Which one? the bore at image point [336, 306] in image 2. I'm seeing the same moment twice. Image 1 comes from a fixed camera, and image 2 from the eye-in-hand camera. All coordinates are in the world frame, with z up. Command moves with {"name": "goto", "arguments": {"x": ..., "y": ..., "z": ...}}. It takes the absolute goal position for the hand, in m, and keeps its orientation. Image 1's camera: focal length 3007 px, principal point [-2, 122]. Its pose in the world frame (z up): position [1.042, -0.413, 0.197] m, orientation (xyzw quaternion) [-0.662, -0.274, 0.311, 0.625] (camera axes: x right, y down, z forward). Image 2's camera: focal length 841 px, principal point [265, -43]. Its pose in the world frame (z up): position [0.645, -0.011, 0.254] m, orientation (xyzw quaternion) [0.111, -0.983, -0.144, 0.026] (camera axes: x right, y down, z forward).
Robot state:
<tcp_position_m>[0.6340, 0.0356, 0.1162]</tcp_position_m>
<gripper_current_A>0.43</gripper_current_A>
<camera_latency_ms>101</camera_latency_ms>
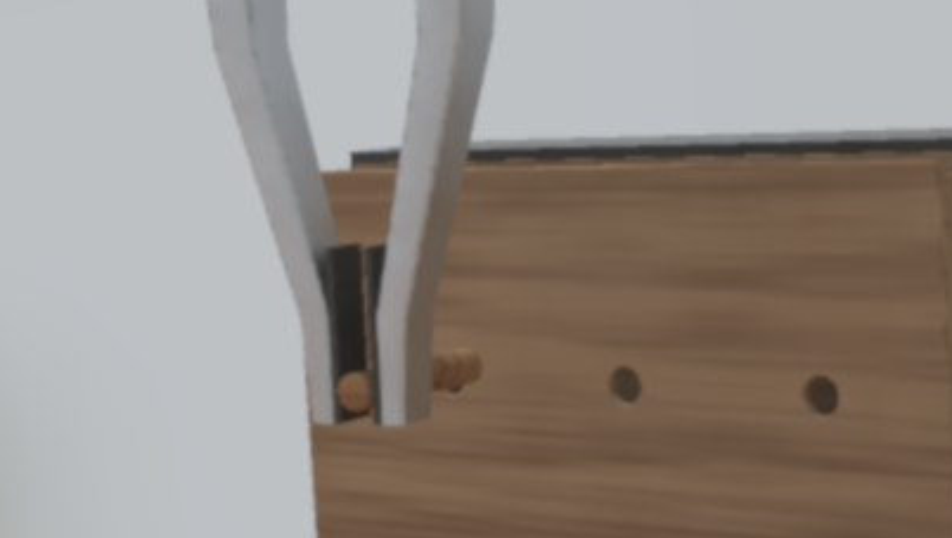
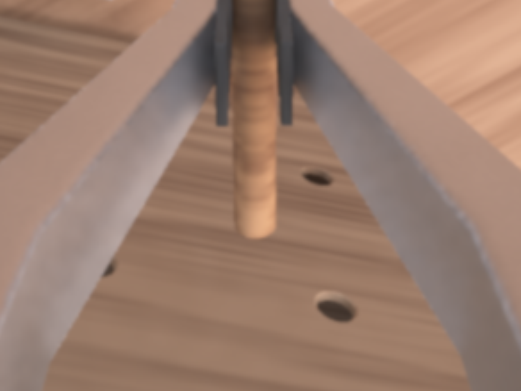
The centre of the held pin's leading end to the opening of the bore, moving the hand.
{"name": "goto", "arguments": {"x": 0.6136, "y": 0.0533, "z": 0.1106}}
